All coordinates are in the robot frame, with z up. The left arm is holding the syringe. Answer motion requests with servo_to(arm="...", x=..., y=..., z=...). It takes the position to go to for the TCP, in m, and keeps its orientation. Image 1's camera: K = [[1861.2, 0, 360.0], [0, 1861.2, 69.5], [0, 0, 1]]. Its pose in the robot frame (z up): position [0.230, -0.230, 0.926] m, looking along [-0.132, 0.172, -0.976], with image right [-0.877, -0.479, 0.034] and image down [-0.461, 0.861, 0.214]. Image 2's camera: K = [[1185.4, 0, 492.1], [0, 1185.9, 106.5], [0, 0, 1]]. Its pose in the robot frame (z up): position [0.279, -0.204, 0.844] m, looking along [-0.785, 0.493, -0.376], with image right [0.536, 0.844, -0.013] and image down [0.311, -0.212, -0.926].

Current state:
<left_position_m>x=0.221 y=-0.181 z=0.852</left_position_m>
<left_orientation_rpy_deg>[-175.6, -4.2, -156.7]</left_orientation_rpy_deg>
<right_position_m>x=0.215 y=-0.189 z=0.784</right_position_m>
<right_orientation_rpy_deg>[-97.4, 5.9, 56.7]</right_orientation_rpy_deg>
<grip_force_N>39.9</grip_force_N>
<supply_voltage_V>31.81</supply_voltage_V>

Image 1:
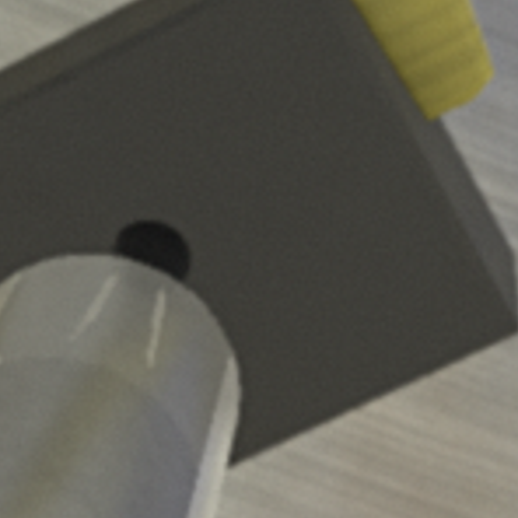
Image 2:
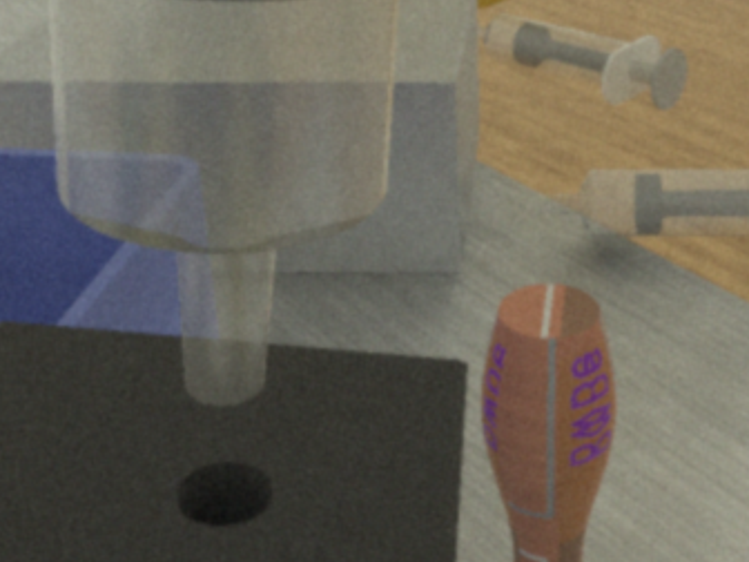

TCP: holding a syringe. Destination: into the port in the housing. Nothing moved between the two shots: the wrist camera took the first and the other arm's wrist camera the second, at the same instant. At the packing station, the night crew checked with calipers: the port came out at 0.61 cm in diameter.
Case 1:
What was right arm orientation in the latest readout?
[-97.4, 5.9, 56.7]

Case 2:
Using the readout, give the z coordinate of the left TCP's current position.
0.852

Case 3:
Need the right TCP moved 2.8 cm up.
servo_to(arm="right", x=0.215, y=-0.189, z=0.812)
